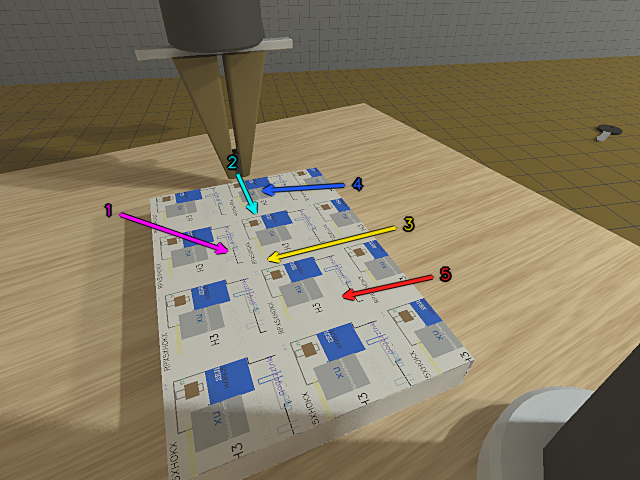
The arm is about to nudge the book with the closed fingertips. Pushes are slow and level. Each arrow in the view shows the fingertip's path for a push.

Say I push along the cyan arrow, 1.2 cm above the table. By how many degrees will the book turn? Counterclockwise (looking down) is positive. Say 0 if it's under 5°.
0
